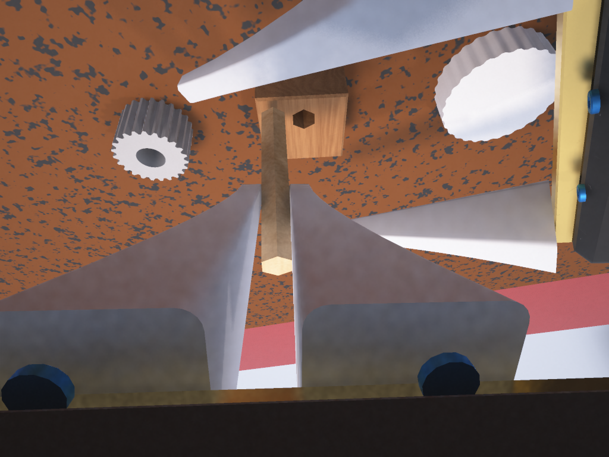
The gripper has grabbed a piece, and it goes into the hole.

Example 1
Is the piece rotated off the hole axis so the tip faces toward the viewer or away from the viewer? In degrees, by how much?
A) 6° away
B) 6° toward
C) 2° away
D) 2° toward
A
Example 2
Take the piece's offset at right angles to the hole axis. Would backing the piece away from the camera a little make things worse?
No
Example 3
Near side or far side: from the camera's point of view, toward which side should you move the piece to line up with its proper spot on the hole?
Far side
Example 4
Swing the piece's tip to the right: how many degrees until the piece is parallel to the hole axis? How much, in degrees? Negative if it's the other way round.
1
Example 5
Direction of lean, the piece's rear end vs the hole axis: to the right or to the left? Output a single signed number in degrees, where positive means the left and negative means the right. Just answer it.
-1
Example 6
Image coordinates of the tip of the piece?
[273, 118]
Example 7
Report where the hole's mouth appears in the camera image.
[303, 119]
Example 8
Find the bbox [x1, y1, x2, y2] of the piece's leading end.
[261, 107, 284, 128]
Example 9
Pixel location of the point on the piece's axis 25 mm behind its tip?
[274, 160]
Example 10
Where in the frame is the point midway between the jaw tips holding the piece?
[275, 190]
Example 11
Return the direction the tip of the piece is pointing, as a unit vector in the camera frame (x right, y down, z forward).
[-0.07, -0.79, 0.60]
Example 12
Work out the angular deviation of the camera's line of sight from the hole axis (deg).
42°
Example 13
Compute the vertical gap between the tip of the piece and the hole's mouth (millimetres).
7.0 mm
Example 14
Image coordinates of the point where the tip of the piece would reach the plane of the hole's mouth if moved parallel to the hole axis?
[273, 106]
